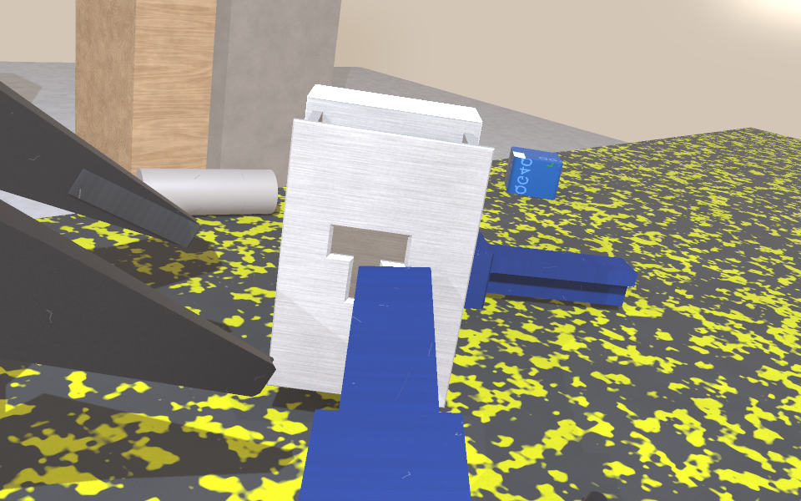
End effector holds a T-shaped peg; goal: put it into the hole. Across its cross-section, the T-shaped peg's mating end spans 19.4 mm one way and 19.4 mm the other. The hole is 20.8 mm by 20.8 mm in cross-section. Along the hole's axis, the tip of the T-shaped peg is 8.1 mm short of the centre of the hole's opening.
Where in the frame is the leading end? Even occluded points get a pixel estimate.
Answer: (394, 298)
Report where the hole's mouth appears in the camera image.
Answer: (365, 268)
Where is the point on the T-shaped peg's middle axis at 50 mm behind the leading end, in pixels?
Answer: (390, 407)
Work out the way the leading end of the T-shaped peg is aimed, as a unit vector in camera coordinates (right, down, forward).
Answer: [0.01, -0.41, 0.91]
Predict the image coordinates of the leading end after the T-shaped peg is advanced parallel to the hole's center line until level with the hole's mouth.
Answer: (394, 286)
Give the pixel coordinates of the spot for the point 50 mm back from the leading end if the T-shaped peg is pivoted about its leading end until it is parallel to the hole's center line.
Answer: (392, 393)
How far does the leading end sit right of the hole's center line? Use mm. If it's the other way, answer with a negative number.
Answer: 8
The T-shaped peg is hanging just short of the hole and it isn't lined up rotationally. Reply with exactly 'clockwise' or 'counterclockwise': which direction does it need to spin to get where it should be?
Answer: clockwise
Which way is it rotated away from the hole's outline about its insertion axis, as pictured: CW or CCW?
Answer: CCW
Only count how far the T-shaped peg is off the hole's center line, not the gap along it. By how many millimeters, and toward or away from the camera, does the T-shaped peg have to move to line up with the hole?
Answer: 5 mm toward the camera.
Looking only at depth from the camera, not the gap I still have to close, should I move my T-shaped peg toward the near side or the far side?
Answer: Toward the near side.
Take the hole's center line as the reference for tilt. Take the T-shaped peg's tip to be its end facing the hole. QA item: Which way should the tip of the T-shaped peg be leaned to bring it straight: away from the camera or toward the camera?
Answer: The tip should be leaned 4° away from the camera.
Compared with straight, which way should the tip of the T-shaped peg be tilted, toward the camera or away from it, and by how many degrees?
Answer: Away from the camera, 4°
